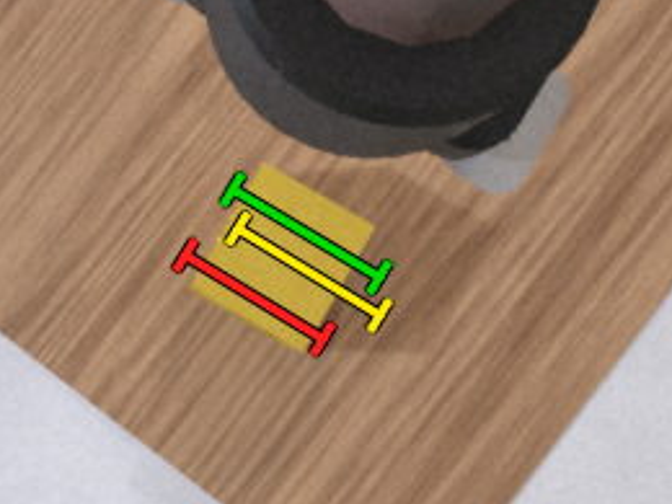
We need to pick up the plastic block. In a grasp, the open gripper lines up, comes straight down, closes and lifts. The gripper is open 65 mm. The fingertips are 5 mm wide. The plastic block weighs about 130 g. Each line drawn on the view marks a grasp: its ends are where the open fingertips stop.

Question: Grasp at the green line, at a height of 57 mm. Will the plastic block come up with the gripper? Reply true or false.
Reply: false
